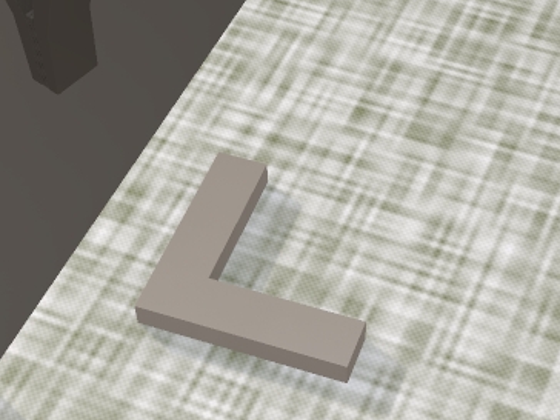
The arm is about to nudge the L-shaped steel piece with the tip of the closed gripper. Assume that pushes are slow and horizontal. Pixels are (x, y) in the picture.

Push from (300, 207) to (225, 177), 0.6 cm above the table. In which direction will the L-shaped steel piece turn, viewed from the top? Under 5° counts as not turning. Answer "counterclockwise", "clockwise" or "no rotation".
counterclockwise
